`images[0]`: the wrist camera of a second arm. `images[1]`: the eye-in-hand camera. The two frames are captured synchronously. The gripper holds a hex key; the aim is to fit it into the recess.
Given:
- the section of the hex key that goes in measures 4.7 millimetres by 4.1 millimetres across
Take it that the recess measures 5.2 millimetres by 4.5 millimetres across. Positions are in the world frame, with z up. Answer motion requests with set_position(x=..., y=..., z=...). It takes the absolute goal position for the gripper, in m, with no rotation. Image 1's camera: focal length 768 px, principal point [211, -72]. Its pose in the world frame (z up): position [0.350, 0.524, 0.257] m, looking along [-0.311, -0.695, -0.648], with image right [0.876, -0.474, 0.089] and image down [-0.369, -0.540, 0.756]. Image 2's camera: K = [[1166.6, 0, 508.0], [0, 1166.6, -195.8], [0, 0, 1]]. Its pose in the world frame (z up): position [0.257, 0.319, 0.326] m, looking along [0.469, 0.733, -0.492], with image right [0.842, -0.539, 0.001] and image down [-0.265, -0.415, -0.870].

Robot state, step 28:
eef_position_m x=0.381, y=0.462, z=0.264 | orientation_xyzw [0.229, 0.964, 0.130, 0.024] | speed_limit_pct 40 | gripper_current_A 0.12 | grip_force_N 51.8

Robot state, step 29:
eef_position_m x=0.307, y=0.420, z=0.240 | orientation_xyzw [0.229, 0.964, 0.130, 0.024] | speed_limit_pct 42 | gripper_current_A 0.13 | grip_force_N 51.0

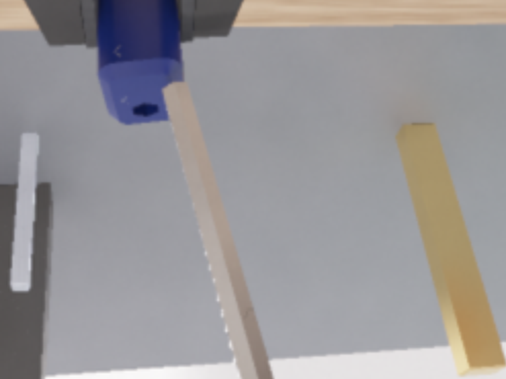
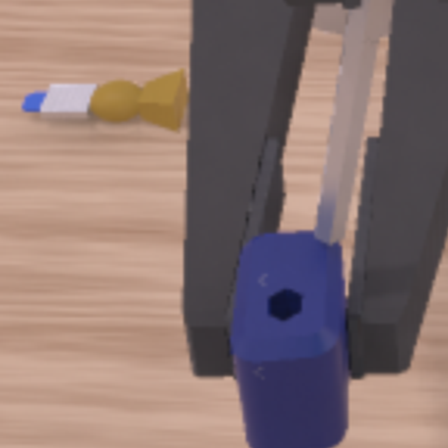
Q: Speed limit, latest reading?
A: 42%

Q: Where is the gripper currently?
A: x=0.307, y=0.420, z=0.240

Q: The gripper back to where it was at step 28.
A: set_position(x=0.381, y=0.462, z=0.264)
